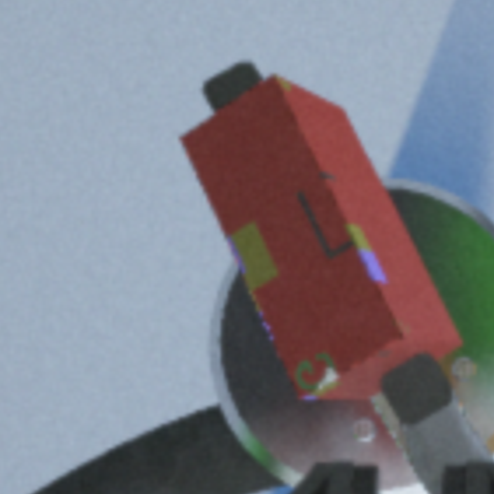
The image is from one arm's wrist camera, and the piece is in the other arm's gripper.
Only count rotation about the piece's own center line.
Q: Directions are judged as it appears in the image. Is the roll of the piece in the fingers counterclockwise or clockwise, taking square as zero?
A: Clockwise
